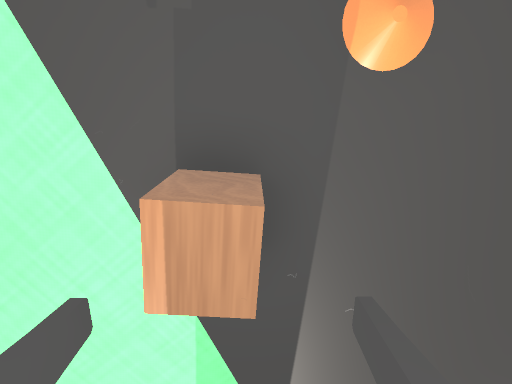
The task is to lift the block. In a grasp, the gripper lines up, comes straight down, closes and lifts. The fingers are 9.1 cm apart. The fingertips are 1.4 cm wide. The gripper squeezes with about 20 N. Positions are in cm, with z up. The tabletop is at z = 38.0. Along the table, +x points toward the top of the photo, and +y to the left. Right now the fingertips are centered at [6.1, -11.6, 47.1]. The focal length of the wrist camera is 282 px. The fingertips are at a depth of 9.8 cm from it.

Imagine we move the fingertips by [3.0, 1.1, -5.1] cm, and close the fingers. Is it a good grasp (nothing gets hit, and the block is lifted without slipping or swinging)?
Yes.

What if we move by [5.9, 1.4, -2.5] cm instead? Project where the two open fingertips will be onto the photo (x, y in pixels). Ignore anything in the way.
[63, 132] and [306, 133]
